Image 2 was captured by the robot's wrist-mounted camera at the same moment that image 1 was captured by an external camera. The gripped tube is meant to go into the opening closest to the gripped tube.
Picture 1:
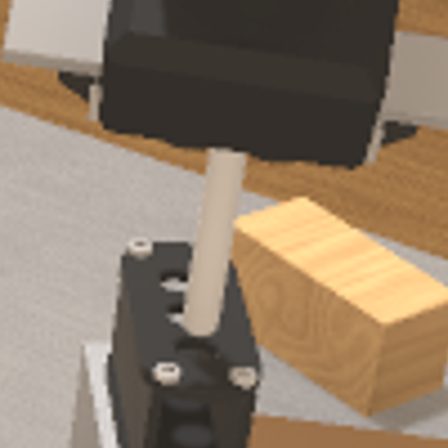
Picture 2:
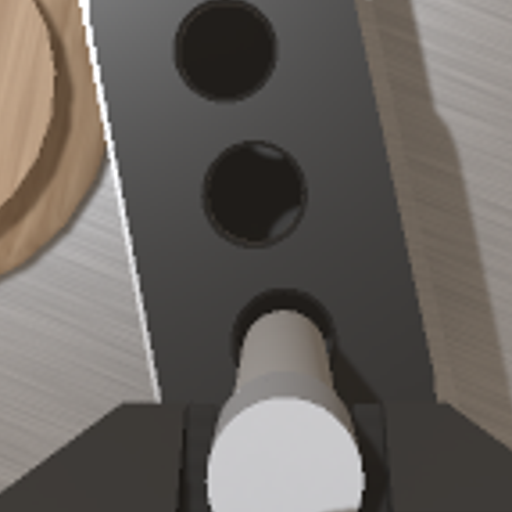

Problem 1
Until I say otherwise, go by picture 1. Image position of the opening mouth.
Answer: (196, 347)
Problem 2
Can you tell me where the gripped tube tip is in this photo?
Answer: (198, 334)
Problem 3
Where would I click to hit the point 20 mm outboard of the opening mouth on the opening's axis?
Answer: (208, 275)
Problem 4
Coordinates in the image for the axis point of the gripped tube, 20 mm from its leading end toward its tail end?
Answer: (210, 261)
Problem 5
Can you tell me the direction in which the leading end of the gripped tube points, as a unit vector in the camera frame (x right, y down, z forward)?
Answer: [-0.11, 0.79, 0.60]
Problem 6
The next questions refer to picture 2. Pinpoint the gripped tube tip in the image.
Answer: (284, 348)
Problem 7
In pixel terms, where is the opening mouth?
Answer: (284, 343)
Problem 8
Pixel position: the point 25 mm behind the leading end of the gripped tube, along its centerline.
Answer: (284, 384)
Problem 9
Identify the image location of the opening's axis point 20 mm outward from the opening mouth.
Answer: (284, 369)
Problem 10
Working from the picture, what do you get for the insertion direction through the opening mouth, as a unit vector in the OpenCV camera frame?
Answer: [0.00, 0.15, 0.99]
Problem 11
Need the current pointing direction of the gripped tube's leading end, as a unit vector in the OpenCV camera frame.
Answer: [0.00, 0.16, 0.99]
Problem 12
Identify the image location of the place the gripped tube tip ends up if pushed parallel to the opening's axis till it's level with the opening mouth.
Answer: (284, 344)
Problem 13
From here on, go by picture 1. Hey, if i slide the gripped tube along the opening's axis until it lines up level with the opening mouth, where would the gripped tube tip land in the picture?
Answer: (196, 348)
